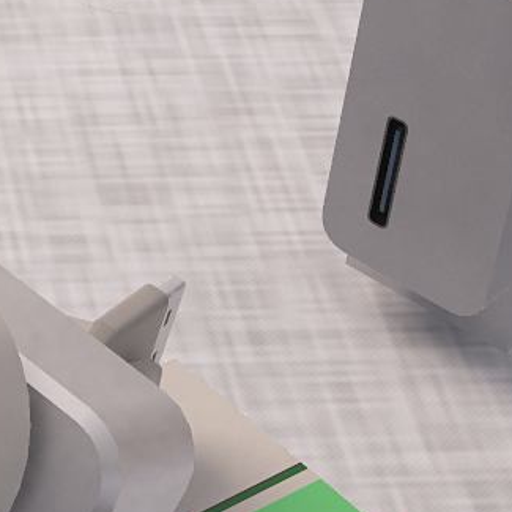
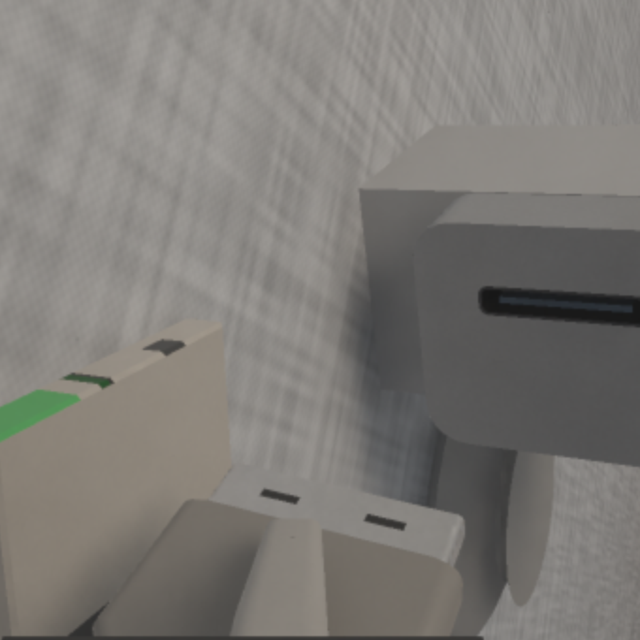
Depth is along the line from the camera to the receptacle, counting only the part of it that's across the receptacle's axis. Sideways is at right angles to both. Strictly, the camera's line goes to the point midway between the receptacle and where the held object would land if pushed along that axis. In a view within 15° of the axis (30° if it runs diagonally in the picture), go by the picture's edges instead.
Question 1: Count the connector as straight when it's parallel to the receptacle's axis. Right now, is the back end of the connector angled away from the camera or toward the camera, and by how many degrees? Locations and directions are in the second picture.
Away from the camera, 1.8 degrees
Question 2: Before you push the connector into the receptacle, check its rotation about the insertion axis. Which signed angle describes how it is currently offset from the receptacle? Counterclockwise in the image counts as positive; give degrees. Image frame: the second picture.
-7.1°
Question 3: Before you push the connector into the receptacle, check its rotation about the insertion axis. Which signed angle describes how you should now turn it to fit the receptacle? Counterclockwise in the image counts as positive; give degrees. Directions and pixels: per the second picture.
+7.1°
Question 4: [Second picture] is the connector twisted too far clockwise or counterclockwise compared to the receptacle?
clockwise
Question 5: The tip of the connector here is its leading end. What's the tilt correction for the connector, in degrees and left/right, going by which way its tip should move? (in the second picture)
4.2° right
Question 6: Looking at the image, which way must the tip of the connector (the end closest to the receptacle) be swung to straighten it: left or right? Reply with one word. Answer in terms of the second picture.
right
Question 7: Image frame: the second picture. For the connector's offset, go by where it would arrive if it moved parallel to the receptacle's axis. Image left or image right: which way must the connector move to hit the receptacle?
Image right
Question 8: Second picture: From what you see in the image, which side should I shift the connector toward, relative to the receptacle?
The right
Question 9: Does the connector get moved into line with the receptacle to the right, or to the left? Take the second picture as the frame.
right
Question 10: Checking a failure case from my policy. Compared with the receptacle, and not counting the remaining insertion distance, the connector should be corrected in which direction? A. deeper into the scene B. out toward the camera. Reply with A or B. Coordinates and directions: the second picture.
A
